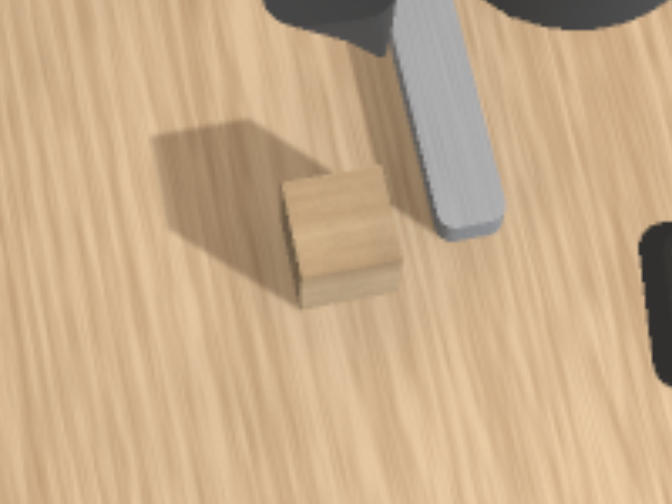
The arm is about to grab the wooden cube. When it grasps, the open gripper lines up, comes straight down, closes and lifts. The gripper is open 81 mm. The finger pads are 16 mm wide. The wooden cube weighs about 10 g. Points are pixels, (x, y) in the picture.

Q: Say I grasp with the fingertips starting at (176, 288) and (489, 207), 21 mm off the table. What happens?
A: It's held firmly, and lifts cleanly.
